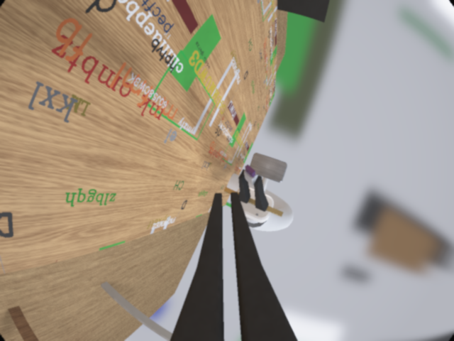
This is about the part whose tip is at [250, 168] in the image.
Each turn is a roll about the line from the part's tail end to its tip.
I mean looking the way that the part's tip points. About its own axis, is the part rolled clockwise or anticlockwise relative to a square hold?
Anticlockwise

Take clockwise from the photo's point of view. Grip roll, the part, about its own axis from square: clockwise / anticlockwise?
Clockwise

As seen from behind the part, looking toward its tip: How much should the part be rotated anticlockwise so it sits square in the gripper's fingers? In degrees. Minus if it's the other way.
-20
